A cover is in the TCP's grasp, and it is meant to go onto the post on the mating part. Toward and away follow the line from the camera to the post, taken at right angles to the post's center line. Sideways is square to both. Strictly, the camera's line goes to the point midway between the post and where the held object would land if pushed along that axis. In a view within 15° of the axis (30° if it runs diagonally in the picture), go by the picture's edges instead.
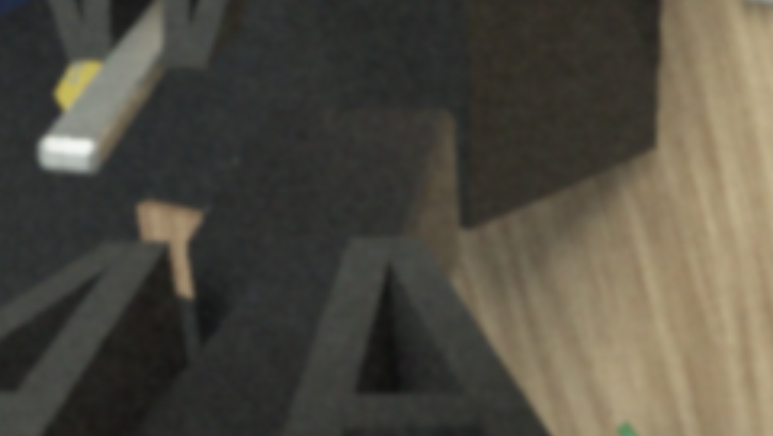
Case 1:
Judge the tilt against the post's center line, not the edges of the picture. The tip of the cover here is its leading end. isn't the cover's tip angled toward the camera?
yes

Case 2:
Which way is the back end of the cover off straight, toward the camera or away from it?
Away from the camera, by 2.1°.

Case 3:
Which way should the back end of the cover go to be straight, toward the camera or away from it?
Toward the camera, by 2.1°.

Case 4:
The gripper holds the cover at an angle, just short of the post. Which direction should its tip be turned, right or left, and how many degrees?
Left, 2.9 degrees

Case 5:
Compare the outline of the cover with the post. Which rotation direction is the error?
Counterclockwise

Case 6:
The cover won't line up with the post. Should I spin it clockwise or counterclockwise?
Spin it 7.5° clockwise.

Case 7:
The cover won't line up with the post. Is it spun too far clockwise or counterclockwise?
It's spun 7.5° too far counterclockwise.

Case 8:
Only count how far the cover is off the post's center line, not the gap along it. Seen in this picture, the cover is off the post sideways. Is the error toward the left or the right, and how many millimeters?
Toward the right, 24.1 mm

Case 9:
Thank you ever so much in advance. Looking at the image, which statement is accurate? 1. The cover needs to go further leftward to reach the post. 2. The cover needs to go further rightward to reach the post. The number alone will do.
1
